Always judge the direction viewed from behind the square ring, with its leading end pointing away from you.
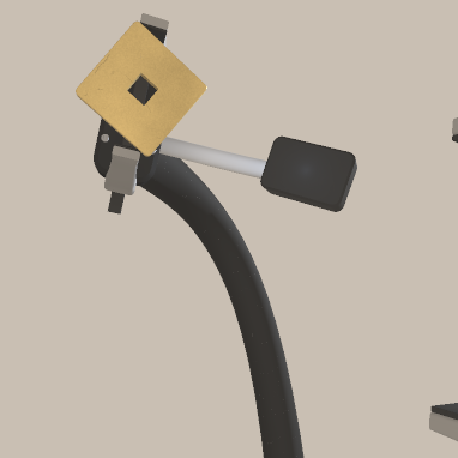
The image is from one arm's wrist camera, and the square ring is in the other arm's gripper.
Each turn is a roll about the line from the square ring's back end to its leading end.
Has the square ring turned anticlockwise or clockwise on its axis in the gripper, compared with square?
anticlockwise
